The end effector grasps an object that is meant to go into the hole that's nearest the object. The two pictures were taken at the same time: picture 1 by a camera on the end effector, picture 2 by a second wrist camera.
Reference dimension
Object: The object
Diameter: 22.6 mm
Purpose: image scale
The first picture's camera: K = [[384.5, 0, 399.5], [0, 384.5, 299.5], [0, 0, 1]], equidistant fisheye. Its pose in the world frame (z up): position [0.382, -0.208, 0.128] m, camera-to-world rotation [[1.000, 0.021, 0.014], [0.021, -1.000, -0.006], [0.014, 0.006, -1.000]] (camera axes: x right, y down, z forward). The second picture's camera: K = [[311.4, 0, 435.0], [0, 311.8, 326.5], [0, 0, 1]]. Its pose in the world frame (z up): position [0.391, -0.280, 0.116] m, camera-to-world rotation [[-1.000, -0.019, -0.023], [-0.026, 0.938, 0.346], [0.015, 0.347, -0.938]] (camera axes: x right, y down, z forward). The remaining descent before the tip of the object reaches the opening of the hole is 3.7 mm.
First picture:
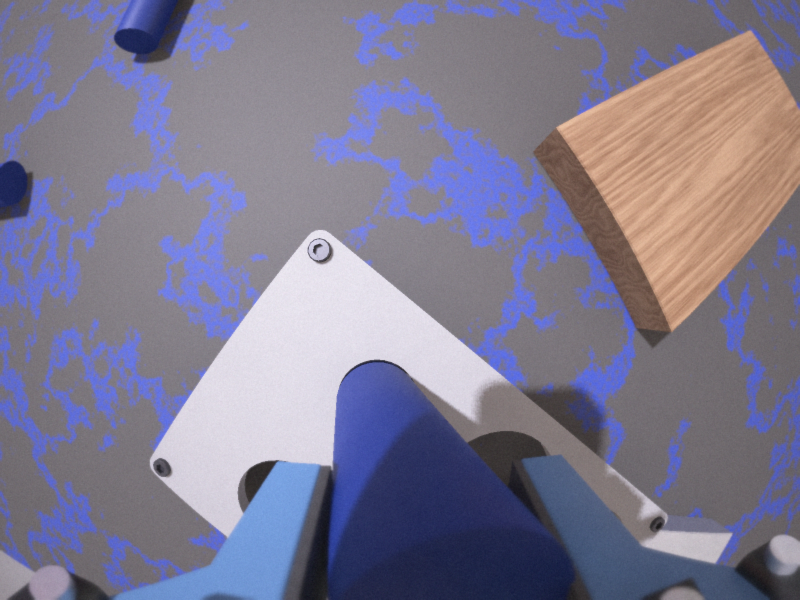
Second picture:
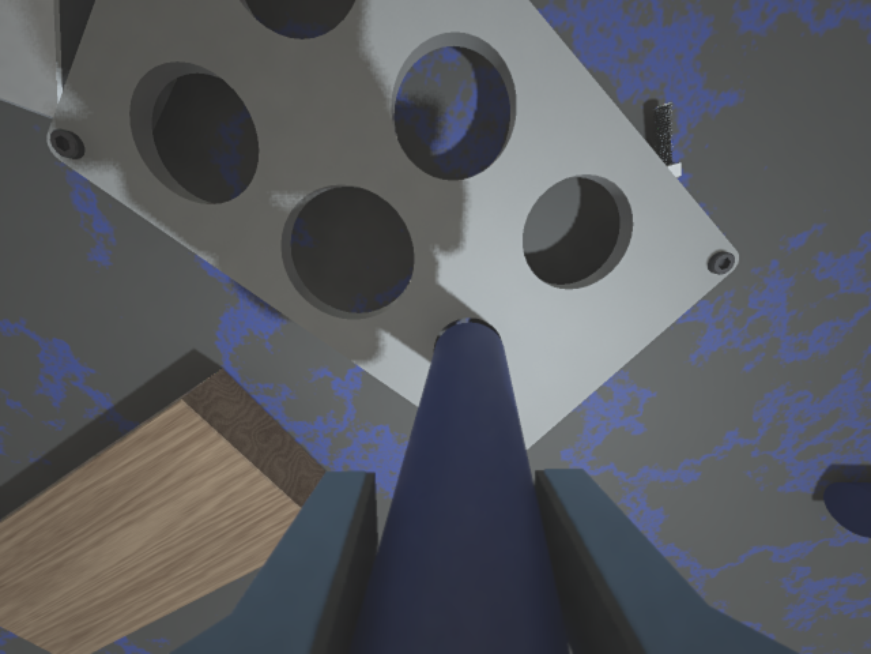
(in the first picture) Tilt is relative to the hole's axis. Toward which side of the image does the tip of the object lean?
Left

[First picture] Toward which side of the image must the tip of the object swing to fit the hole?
Right

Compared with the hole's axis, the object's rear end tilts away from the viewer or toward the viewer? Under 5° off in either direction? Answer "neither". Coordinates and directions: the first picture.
neither

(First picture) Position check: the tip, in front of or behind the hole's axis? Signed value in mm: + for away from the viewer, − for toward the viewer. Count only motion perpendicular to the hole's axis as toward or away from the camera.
-0.1
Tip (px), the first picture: [377, 402]
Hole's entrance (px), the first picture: [377, 399]
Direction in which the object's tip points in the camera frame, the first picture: [-0.14, 0.00, 0.99]
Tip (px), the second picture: [469, 355]
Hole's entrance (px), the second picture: [468, 350]
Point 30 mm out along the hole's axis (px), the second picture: [482, 402]
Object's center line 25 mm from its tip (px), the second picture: [467, 399]
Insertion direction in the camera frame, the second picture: [-0.01, -0.35, 0.94]
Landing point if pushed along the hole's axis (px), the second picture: [468, 350]
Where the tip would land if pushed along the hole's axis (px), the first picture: [377, 398]

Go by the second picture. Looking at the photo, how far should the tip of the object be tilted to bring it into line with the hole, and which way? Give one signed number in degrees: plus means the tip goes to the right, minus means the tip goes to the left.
-7.3°

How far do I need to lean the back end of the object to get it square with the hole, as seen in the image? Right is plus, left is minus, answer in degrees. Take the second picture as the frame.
7.3°
